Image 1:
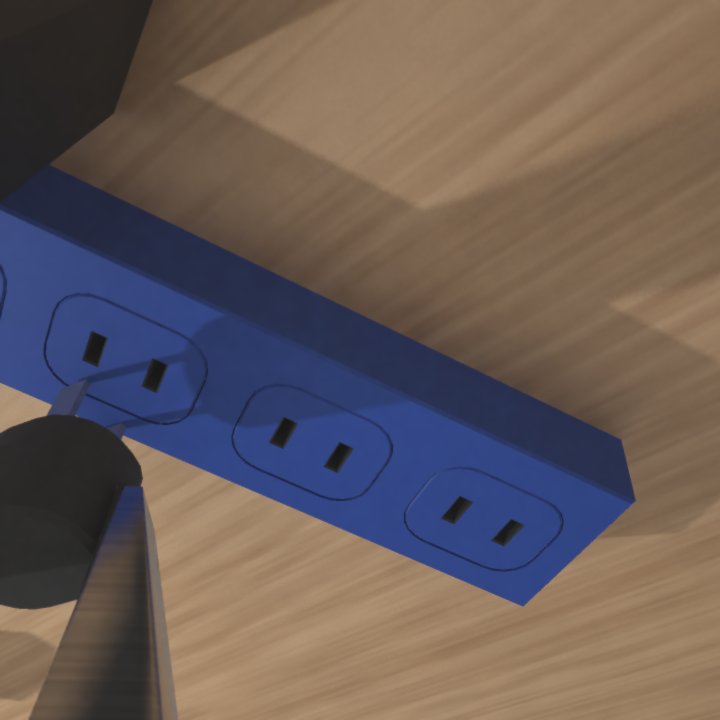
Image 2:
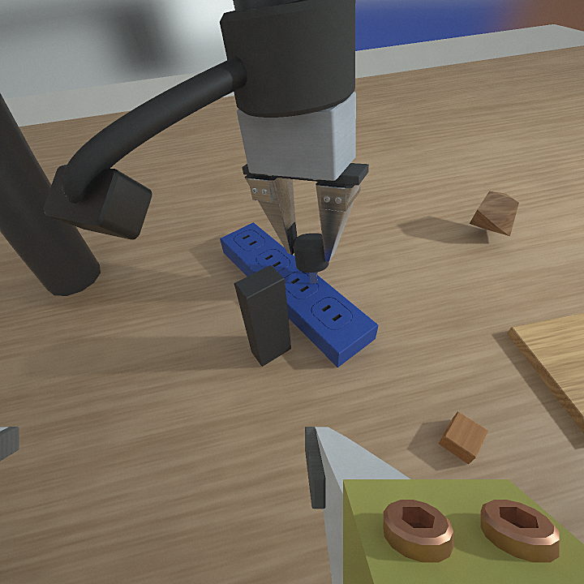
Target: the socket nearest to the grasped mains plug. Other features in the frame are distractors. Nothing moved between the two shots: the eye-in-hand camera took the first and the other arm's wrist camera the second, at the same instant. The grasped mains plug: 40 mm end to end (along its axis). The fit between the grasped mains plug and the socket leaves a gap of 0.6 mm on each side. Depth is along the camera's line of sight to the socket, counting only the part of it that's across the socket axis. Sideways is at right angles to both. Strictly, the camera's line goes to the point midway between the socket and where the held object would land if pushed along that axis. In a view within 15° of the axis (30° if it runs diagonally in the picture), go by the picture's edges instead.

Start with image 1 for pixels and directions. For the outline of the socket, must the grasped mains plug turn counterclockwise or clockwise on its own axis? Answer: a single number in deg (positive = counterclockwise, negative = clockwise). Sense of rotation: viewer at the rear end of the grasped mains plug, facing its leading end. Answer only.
40
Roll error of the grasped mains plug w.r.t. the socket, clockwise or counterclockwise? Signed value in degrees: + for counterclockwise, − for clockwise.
-40
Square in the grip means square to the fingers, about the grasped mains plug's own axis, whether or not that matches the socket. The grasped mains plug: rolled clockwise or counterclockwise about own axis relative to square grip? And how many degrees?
24° counterclockwise
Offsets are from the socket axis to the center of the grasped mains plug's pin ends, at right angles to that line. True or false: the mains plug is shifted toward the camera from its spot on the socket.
False
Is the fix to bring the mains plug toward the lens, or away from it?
Toward the lens, 14.3 mm.
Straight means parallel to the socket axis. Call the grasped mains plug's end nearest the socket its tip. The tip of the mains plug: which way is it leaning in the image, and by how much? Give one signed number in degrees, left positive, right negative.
6°
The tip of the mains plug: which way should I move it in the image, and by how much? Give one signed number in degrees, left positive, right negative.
-6°
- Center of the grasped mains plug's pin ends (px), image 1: (94, 407)
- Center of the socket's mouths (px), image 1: (124, 362)
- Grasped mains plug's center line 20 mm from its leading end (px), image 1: (62, 477)
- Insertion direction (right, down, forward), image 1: [0.13, -0.57, 0.81]
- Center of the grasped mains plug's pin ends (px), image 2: (314, 278)
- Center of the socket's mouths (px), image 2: (299, 284)
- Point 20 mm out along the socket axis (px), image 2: (299, 268)
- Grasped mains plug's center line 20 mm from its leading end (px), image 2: (312, 260)
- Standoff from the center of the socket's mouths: 0.8 mm
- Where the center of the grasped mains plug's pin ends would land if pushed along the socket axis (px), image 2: (314, 278)
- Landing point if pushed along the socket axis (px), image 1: (96, 404)
